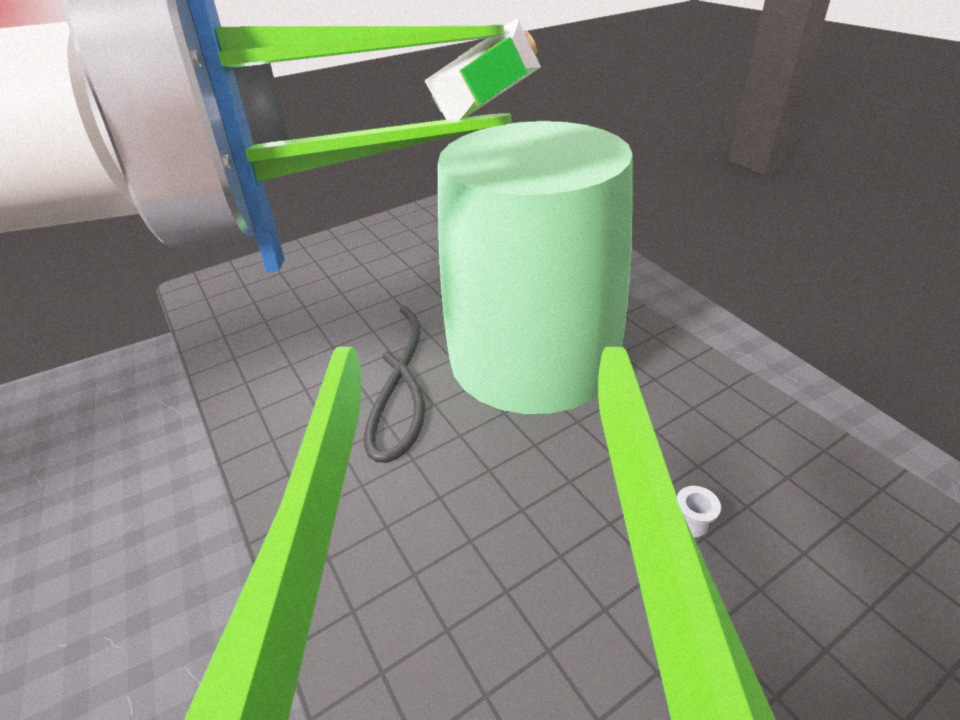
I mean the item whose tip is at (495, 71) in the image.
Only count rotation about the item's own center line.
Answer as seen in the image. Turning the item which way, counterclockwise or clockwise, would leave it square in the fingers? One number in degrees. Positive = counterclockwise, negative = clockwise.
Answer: -24
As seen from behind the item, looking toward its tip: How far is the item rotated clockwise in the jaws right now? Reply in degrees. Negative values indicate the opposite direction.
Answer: 24
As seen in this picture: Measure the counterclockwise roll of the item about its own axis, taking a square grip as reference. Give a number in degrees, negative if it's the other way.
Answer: 24
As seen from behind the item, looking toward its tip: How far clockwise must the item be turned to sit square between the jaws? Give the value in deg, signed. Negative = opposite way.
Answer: -24
